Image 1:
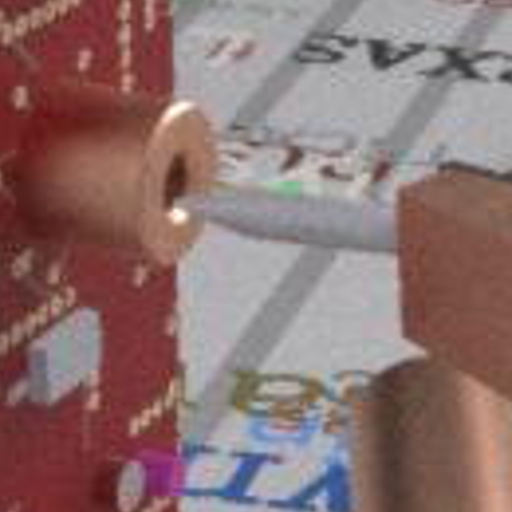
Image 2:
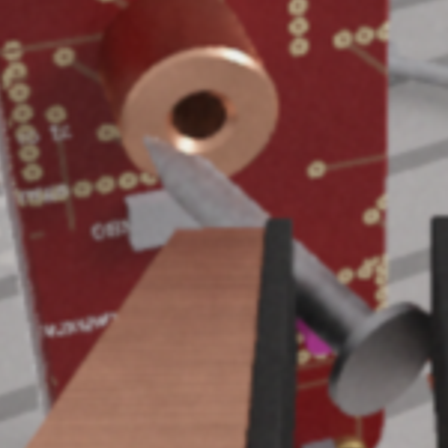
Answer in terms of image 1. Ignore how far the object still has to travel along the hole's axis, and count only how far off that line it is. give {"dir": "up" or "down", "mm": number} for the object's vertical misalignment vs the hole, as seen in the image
{"dir": "down", "mm": 2}

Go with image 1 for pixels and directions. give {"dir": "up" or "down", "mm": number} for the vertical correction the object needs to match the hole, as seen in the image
{"dir": "up", "mm": 2}

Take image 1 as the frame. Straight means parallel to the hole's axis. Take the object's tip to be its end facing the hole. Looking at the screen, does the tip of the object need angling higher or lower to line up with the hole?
Higher

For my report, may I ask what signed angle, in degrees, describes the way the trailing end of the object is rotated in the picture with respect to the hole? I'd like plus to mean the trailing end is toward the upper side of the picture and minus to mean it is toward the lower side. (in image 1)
+4°

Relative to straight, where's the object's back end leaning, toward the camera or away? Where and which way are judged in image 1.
It's leaning away from the camera.

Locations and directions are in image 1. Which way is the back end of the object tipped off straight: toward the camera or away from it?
The back end is tipped away from the camera.

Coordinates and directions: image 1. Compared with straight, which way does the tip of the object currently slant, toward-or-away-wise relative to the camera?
Toward the camera

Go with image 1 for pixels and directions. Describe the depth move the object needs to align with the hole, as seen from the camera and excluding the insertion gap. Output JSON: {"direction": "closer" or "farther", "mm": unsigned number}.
{"direction": "farther", "mm": 5}
